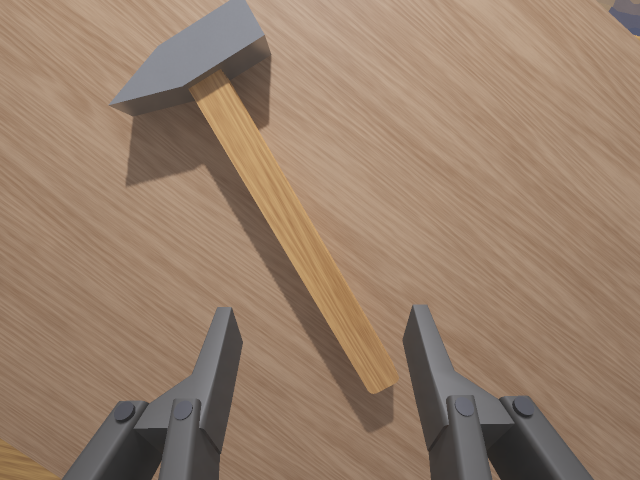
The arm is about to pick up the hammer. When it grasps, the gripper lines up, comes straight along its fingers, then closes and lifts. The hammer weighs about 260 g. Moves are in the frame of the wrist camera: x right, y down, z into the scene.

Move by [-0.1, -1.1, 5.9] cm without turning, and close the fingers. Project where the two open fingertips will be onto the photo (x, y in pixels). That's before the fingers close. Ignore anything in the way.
[264, 277] and [376, 275]

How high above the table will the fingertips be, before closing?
1.3 cm

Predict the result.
It swings in the fingers, since they grip too far from its center of mass.

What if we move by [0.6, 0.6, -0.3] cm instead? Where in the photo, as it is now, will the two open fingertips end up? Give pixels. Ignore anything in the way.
[251, 344] and [425, 342]

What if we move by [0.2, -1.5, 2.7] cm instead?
[257, 276] and [394, 274]
